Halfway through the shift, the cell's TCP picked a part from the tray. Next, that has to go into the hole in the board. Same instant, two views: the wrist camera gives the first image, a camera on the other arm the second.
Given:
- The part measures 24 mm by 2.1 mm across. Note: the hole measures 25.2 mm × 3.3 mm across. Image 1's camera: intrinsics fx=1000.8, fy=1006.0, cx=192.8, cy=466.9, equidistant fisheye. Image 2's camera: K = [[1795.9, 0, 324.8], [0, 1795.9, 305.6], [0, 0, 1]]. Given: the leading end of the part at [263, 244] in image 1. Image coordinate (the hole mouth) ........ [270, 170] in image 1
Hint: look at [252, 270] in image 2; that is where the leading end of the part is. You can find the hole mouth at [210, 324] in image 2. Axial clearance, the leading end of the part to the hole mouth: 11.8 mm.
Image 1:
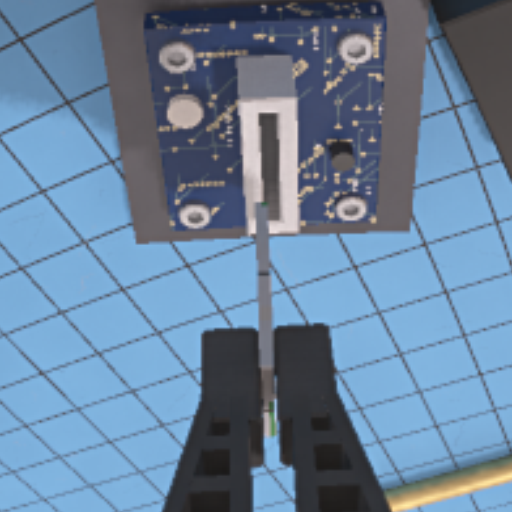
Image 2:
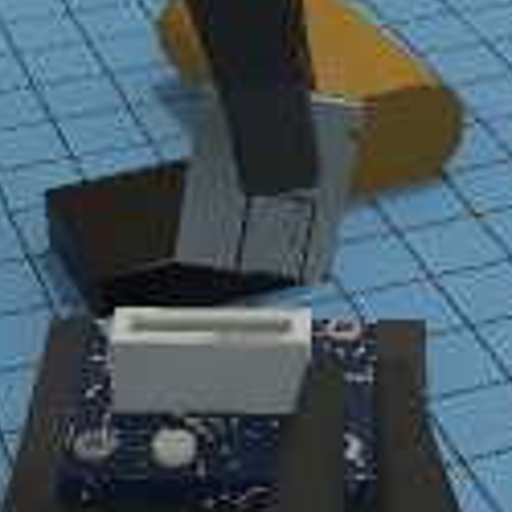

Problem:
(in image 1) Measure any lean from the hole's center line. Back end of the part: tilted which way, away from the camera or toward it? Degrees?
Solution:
Away from the camera, 10°
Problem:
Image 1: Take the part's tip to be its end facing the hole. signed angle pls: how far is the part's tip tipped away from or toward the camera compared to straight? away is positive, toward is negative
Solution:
-10°
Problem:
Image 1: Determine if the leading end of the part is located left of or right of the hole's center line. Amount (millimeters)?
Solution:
left, 2.2 mm
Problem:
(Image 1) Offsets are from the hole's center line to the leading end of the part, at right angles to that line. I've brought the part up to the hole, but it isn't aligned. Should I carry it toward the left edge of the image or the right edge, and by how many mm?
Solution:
The right edge, 2.2 mm
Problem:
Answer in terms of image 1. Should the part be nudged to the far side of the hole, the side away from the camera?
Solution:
No
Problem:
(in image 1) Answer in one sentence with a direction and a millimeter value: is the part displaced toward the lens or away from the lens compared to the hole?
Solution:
It is displaced 7.0 mm away from the lens.
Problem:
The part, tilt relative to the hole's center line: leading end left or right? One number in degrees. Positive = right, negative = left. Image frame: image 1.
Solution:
1
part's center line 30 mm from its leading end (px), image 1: [268, 393]
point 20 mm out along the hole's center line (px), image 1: [276, 246]
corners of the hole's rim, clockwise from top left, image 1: [258, 114], [278, 114], [281, 221], [263, 222]
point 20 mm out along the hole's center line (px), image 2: [205, 217]
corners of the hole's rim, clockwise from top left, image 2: [132, 318], [290, 319], [289, 331], [130, 330]
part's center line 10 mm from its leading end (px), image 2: [261, 216]
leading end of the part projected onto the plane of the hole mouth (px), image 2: [254, 332]
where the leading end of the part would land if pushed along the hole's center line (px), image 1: [260, 200]
